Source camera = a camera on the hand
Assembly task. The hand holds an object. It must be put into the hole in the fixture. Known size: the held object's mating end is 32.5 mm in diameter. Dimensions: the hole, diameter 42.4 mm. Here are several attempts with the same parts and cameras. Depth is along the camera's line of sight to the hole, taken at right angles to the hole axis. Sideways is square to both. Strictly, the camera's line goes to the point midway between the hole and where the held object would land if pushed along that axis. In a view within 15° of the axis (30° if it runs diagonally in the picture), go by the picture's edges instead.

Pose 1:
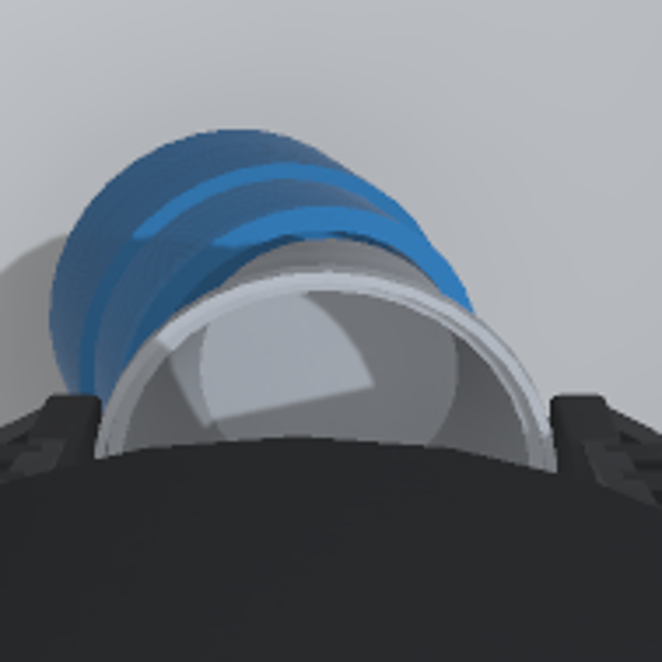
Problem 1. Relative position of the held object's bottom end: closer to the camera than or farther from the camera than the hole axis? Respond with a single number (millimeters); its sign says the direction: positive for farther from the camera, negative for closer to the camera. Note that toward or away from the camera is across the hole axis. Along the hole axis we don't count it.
-4.3

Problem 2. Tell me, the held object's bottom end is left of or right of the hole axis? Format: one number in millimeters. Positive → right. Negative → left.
4.0

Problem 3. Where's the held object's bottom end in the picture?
(329, 369)

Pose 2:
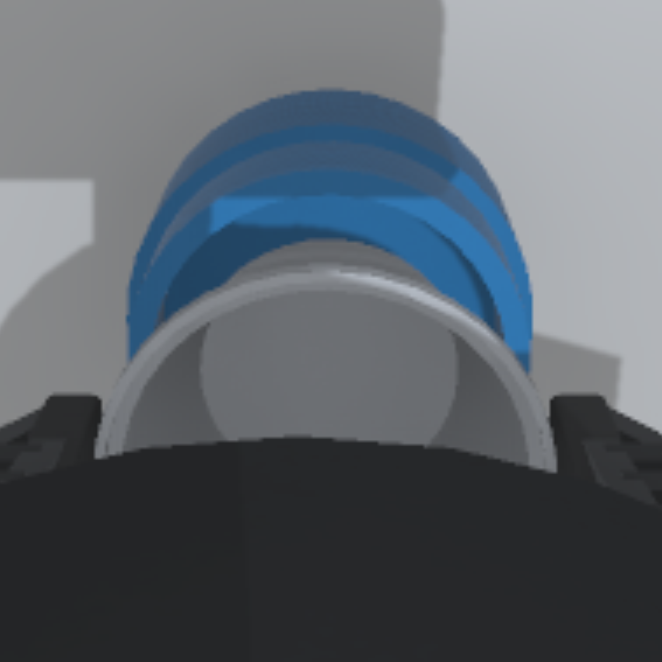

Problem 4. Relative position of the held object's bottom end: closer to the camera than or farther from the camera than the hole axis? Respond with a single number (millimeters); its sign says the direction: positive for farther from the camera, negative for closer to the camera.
-0.1

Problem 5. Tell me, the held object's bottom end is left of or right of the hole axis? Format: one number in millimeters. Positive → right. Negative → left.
0.1

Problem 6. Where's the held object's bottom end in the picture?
(329, 370)

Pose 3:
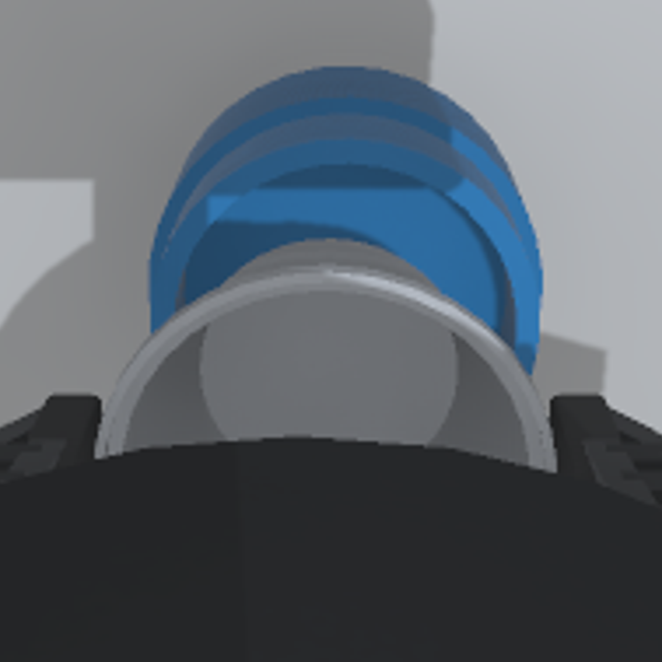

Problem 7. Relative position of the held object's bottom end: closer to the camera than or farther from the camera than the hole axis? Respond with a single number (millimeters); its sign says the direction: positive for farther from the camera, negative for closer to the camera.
1.7

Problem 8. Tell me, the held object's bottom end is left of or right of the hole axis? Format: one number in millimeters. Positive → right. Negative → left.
-1.9

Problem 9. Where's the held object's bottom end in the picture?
(329, 369)

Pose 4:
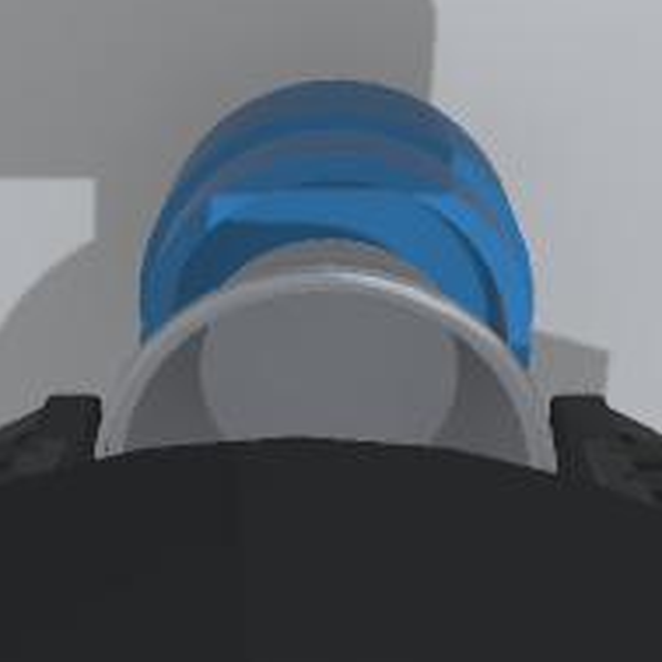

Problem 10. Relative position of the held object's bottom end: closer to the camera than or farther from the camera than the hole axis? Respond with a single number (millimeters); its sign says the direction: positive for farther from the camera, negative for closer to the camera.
0.0

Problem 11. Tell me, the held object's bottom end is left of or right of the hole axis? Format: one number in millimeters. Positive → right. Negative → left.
-0.8

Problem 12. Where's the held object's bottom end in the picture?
(329, 369)

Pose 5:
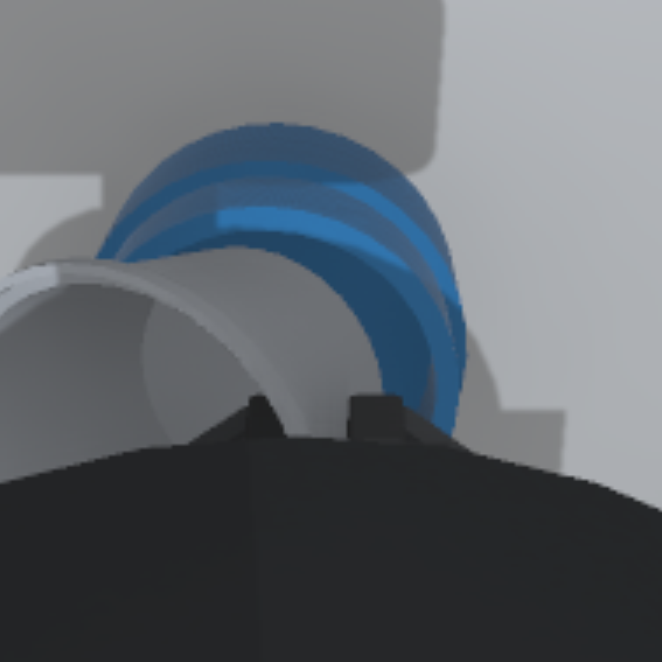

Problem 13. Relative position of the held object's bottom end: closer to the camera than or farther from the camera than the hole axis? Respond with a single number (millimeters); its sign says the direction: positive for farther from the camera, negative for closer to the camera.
-5.0

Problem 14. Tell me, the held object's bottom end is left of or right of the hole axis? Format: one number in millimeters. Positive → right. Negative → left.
-1.3

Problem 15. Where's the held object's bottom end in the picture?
(256, 381)

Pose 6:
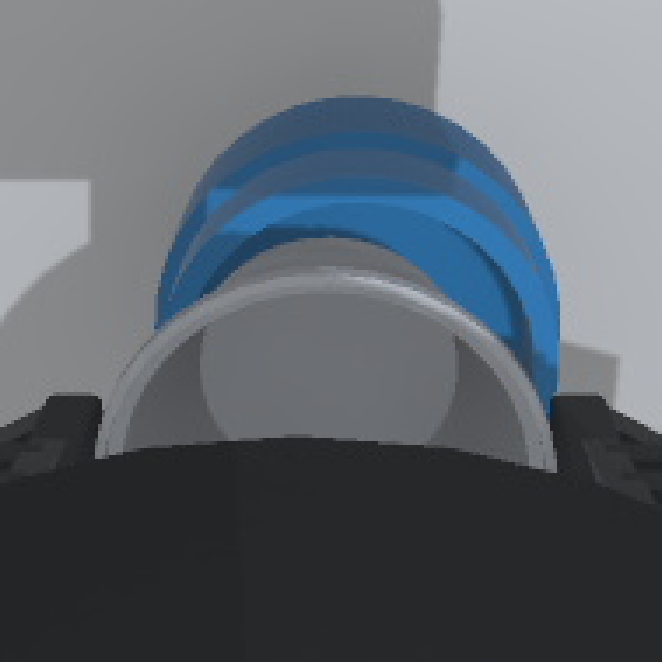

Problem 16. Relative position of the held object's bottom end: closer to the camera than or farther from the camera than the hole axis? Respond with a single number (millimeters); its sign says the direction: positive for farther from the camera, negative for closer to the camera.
-1.2

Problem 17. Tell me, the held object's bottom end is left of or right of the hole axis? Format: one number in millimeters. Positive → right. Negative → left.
-3.5

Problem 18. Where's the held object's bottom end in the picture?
(328, 367)

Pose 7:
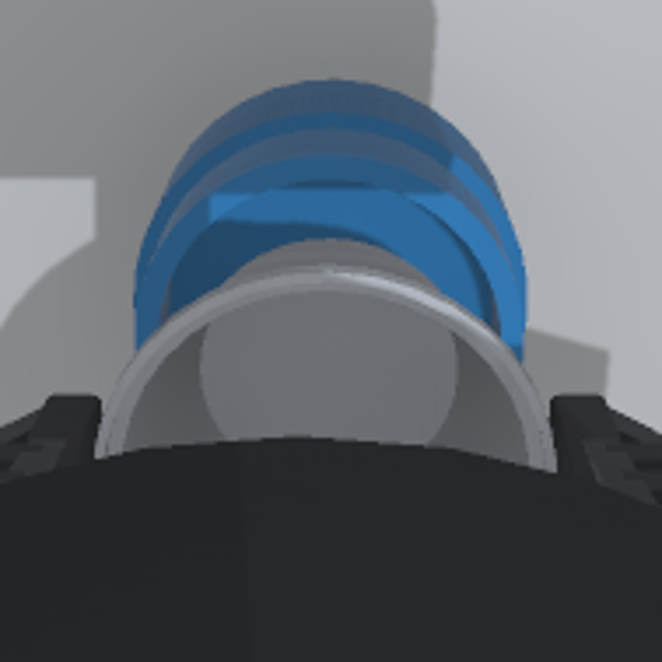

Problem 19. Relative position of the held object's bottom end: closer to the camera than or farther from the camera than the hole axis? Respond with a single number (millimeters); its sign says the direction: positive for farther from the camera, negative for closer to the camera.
0.0

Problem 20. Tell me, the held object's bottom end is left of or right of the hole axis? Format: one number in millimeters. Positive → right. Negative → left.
0.0

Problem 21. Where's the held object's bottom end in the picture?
(329, 369)

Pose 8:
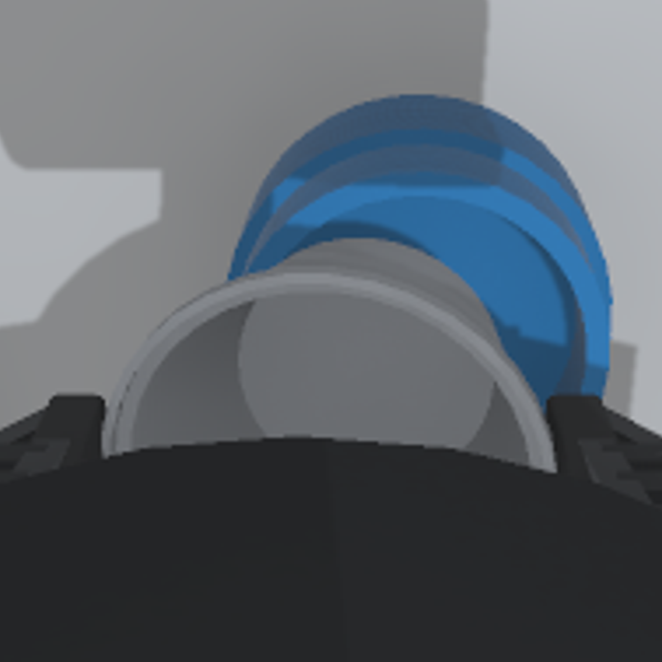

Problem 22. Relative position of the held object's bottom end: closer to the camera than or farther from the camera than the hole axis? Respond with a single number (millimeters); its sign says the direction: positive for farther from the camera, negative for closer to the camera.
-2.7

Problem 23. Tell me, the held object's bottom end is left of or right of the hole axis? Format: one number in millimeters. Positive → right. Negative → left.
-6.3

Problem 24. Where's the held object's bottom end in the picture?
(365, 369)
